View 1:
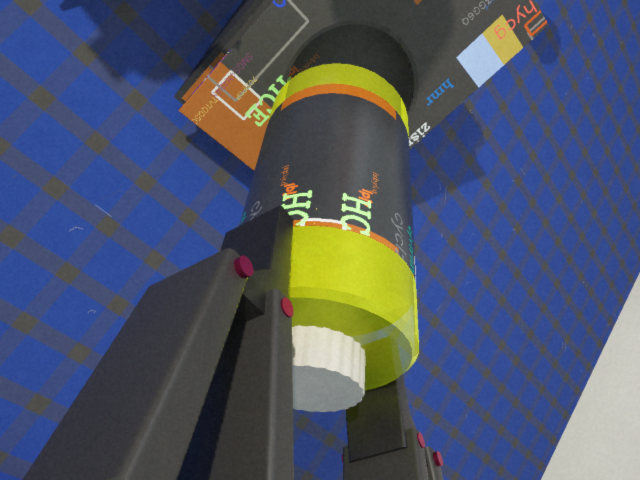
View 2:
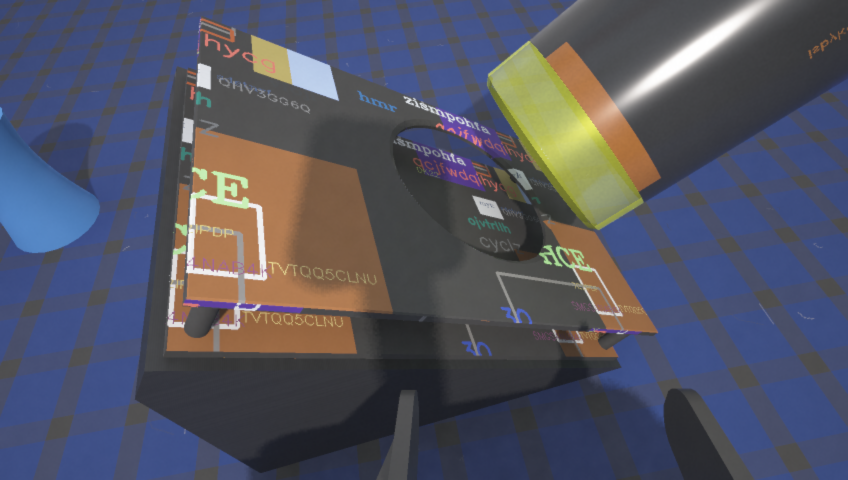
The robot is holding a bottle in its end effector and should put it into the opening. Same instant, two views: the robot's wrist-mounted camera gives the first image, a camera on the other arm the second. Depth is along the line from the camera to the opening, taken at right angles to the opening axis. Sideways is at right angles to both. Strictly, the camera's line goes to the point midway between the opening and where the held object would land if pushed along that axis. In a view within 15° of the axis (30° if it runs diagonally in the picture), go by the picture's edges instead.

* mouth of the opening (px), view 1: (351, 95)
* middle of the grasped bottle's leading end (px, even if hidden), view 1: (338, 125)
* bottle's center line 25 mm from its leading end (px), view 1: (335, 159)
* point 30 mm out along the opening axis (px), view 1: (365, 117)
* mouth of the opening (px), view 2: (475, 185)
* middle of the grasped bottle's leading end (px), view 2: (539, 155)
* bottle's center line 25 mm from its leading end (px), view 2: (605, 107)
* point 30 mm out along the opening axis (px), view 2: (530, 119)
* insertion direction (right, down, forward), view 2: [-0.52, 0.62, 0.59]
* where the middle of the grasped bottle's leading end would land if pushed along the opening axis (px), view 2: (502, 196)
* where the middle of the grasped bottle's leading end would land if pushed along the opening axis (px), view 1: (331, 109)
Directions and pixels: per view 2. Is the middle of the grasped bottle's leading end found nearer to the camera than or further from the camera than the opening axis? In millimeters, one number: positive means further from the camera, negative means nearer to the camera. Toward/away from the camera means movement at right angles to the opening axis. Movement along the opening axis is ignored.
7
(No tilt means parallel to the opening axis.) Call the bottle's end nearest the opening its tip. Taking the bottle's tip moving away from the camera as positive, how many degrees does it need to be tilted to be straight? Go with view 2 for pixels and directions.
15°
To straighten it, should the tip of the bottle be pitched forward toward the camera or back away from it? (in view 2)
The tip should be pitched back away from the camera.
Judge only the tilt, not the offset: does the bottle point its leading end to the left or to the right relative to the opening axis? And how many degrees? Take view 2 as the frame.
13 degrees left
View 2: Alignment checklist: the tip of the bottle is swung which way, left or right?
left
